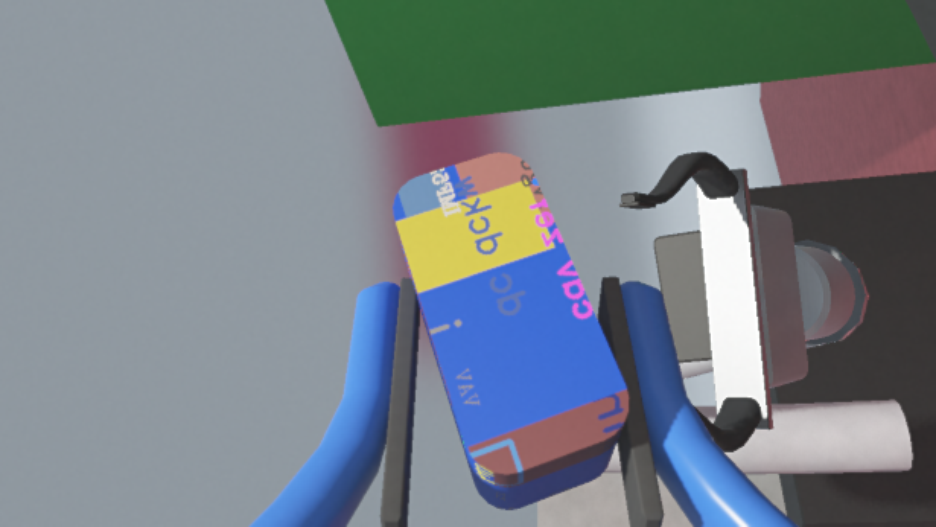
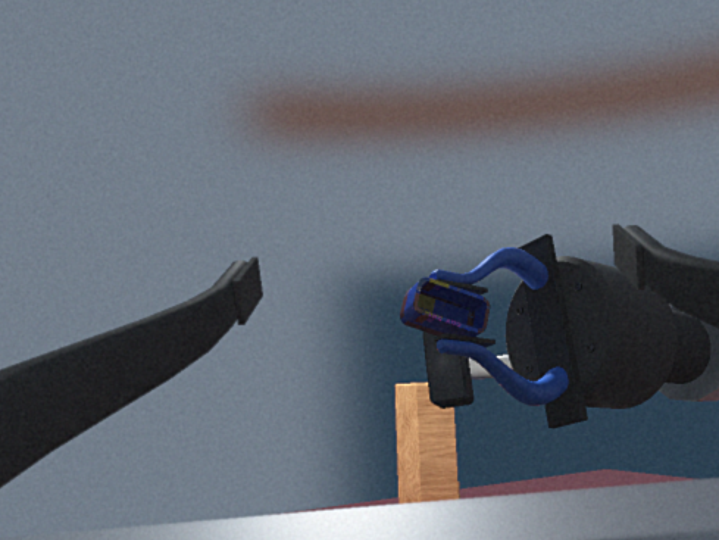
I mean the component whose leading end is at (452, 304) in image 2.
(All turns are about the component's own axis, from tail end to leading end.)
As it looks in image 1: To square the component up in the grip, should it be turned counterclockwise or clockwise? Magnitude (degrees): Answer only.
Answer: 18 degrees clockwise
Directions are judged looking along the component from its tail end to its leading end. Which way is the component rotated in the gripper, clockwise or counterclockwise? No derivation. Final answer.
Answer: counterclockwise
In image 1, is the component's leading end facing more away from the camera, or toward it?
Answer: away
